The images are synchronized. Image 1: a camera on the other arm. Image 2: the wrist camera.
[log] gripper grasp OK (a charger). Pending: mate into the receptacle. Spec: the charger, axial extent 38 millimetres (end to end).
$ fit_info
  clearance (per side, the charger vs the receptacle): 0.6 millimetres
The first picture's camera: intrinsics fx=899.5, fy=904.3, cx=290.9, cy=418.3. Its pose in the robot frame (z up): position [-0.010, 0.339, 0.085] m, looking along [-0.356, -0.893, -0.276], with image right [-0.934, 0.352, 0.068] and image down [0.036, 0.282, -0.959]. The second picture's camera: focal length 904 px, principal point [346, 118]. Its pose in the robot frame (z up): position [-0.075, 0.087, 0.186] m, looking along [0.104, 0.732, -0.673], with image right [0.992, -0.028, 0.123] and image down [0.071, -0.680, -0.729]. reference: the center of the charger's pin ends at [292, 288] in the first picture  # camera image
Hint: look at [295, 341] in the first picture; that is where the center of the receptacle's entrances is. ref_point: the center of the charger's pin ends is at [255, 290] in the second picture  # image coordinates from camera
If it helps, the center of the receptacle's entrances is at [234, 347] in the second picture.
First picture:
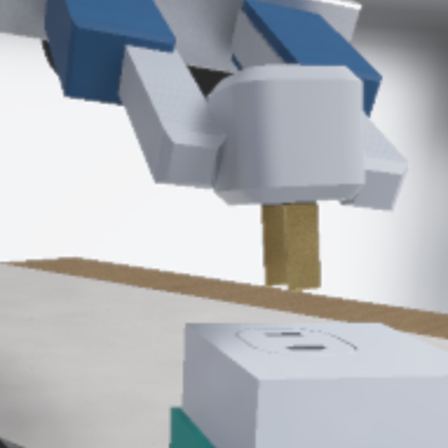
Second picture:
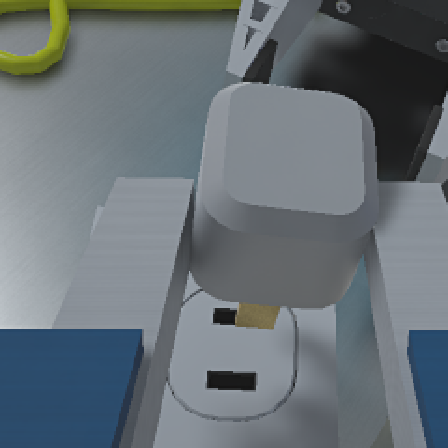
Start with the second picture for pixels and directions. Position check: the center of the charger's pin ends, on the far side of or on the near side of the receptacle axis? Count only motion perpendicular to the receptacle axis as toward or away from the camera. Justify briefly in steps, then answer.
The second picture: tip at [255, 290], receptacle at [234, 347]
The first picture: tip at [292, 288], receptacle at [295, 341]
Let g be the gap along the axis, d the offset away from the second picture's camera, and s the offset to the right in the second picture
s ≈ 2.9 mm
In the second picture it looks 9.4 mm out along the axis: 0.54 g + 0.84 d - 0.01 s = 9.4
In the first picture it looks 10.0 mm out along the axis: 0.98 g - 0.18 d - 0.07 s = 10.0
Solving: g = 11.2 mm, d = 4.1 mm
Answer: Far side

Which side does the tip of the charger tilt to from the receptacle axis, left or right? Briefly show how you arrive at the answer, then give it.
Tip at [255, 290]
30 mm back along its center line: [285, 182]
If it were straight, that would be at [267, 166]
The difference has a component of 19.1 px right
At about 6.96 px/mm, that's 19.1 / 6.96 = 2.7 mm
Its rear end leans asin(2.7 / 30) = 5° that way, so its tip points left
Answer: Left

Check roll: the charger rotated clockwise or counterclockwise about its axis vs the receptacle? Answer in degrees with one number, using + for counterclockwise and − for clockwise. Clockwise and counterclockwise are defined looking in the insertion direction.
+1

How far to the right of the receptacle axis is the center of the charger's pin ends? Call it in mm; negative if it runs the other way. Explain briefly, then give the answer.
Tip at [255, 290], receptacle at [234, 347]
Gap along the axis ≈ 11.1 mm
Pushed straight in, it lands at [252, 328]
Its miss has a component of 16.6 px right
Scale that way ≈ 5.78 px/mm
Offset = 16.6 / 5.78 = 2.9 mm
Answer: +2.9

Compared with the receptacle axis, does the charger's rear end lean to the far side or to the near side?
Near side
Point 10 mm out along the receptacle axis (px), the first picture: [298, 290]
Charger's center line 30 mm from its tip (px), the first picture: [284, 123]
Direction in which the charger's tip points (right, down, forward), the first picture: [0.05, 0.97, 0.23]
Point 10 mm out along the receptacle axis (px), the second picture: [236, 314]
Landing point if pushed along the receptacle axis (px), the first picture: [288, 345]
